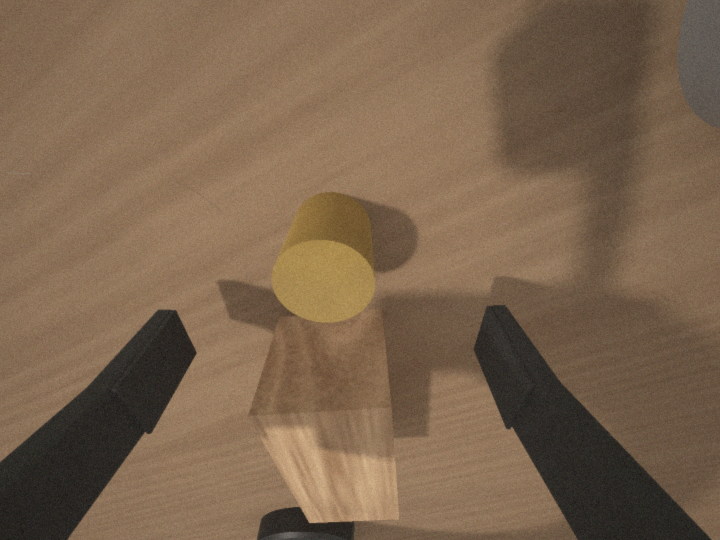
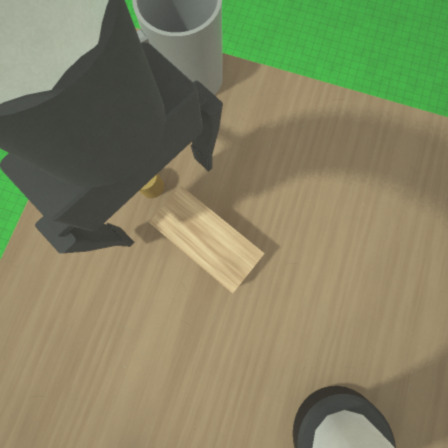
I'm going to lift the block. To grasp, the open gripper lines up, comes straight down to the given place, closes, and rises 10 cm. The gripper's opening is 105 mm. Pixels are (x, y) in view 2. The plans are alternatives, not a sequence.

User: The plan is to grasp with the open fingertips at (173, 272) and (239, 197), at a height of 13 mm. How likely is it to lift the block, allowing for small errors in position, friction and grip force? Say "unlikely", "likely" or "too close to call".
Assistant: likely

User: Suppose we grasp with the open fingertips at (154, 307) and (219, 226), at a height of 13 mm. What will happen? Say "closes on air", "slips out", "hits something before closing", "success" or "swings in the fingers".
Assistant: hits something before closing

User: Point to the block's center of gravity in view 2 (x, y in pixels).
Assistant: (207, 240)

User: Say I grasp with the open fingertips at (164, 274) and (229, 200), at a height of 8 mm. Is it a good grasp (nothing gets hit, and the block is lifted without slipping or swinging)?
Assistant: Yes.

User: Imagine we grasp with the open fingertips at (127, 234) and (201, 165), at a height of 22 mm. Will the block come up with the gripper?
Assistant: No.

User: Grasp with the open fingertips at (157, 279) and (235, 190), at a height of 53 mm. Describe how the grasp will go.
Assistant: The fingers miss it, and close on air.

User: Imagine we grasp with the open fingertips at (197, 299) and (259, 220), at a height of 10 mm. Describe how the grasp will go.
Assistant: It's held firmly, and lifts cleanly.

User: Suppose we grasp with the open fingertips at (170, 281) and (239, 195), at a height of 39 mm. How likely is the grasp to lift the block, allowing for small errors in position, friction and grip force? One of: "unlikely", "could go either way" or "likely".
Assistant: likely

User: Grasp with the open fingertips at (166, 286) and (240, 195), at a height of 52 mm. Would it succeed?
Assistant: No

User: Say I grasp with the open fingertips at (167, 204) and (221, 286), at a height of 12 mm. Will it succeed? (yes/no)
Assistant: no

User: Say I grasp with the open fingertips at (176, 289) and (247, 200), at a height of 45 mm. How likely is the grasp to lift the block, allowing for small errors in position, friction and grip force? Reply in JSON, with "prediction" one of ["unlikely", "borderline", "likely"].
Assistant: {"prediction": "borderline"}
